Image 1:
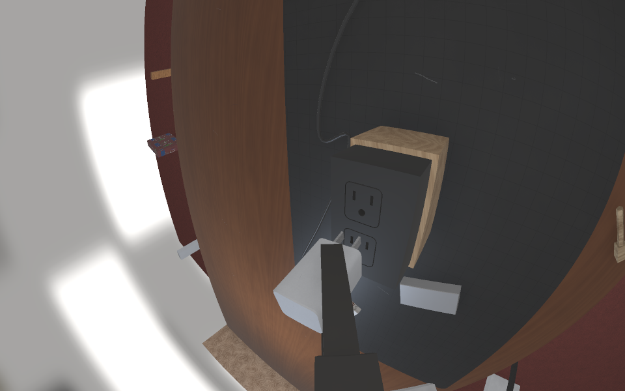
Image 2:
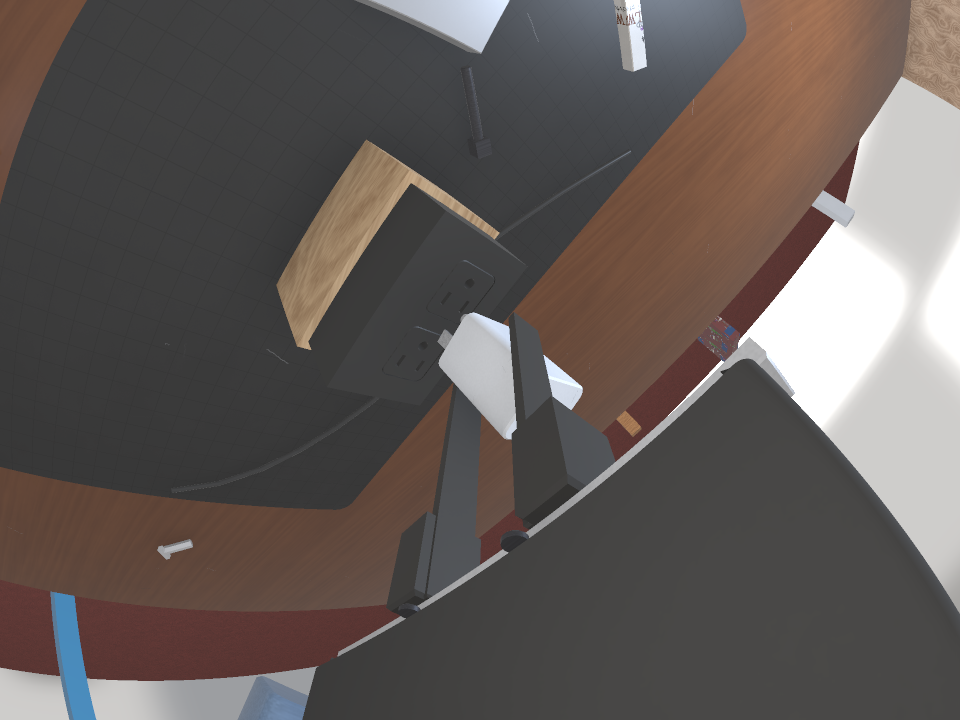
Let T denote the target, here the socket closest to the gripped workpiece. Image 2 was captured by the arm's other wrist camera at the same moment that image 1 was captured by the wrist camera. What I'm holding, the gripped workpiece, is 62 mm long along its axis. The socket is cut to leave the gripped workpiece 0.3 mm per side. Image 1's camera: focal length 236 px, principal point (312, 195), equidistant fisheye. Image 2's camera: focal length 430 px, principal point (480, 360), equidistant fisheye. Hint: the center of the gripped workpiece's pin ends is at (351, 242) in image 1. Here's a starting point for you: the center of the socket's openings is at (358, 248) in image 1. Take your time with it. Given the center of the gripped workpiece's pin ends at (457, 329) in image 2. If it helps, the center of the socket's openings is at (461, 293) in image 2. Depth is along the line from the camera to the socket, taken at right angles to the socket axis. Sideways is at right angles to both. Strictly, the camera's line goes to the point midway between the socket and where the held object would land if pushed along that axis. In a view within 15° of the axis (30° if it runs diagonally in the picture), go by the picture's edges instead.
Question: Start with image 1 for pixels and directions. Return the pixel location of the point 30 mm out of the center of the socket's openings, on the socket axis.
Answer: (336, 273)

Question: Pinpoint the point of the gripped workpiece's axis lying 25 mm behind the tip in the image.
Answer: (333, 268)

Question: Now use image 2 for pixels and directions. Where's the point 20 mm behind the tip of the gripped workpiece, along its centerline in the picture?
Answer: (482, 352)

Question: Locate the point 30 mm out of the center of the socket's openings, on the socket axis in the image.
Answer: (497, 332)

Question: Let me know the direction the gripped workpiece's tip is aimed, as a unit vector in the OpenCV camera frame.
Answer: [-0.54, -0.53, 0.66]

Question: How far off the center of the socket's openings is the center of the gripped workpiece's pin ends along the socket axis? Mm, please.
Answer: 10.8 mm

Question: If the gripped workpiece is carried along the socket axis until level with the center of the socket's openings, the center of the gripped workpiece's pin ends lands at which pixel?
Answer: (446, 315)

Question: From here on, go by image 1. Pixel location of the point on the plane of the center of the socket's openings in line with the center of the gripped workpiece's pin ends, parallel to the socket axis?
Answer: (359, 234)

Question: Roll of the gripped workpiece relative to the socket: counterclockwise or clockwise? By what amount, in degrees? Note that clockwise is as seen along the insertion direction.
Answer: 3 degrees counterclockwise

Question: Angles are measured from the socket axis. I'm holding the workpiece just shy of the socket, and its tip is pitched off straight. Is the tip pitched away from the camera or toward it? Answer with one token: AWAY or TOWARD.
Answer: TOWARD

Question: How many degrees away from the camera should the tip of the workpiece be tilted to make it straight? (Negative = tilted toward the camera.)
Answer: 4°

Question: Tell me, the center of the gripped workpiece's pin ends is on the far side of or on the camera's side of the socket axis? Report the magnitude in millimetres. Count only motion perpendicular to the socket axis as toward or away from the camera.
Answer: 10.8 mm to the camera's side
